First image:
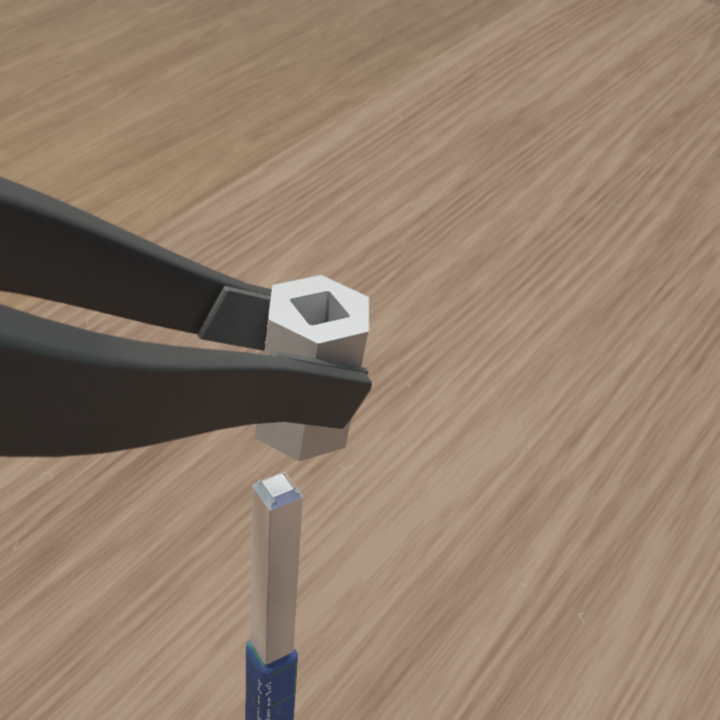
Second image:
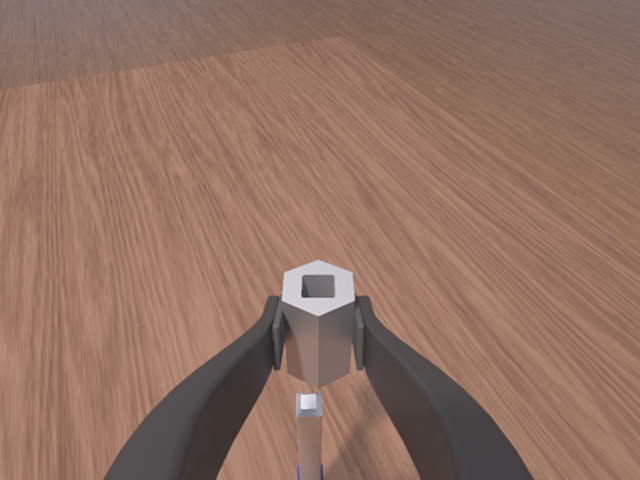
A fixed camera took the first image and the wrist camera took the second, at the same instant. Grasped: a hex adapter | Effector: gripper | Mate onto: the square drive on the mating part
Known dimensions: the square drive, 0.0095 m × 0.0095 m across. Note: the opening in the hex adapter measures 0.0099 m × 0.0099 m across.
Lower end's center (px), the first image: (301, 425)
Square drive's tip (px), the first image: (277, 485)
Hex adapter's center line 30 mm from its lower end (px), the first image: (317, 322)
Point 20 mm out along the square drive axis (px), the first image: (279, 428)
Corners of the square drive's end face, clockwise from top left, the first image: (256, 480), (284, 469), (299, 490), (271, 502)
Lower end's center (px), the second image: (318, 359)
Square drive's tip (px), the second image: (308, 401)
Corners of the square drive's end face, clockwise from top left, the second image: (297, 392), (318, 391), (319, 411), (298, 412)
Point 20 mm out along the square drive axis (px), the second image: (307, 372)
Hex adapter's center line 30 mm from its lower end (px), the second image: (318, 295)
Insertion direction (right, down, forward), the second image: [0.00, 0.73, 0.69]
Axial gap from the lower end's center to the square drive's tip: 22 mm
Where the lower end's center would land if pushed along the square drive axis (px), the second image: (318, 392)
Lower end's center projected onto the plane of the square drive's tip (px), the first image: (297, 490)

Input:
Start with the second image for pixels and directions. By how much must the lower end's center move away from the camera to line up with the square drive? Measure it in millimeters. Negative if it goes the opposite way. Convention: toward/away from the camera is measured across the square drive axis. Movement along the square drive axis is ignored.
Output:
-4

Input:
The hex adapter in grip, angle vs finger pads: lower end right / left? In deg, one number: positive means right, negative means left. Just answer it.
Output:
0

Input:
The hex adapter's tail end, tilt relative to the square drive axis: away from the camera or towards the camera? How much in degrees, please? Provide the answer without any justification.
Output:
Away, 5 degrees

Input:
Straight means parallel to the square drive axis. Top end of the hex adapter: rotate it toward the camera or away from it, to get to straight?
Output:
Toward

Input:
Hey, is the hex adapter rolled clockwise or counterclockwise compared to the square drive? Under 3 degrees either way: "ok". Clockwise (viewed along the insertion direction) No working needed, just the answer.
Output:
ok

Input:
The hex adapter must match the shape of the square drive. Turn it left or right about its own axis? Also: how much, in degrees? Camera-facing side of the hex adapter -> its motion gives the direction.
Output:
Right, 2 degrees
